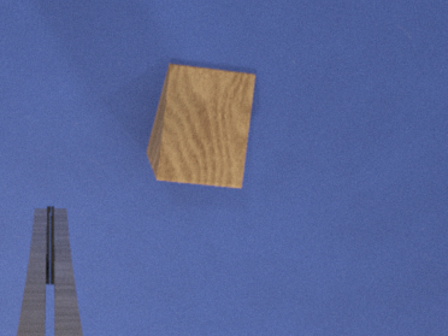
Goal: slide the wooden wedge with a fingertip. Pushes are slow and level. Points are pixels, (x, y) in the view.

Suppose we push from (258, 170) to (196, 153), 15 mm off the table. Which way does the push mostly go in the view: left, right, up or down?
left

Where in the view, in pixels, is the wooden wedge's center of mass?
(198, 135)

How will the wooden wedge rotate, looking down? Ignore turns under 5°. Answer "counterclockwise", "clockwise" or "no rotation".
clockwise
